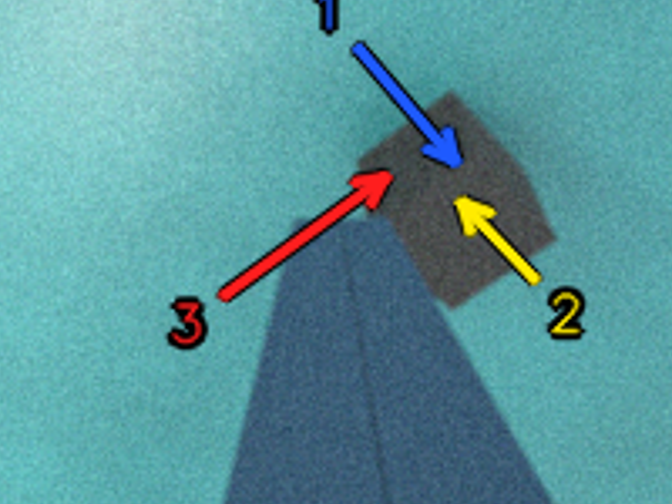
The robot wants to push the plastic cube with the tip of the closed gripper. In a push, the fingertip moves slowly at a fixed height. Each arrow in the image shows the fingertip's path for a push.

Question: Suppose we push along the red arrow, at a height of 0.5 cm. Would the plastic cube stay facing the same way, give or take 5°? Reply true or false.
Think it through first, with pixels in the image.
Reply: The push goes from (224, 295) to (385, 177).
In the image, it goes mostly right.
The center of mass is at (451, 198). Projected to the push's height, it's at (443, 175).
The push's line passes above the center of mass.
Pushing right, above the center of mass, turns it clockwise.
Answer: false
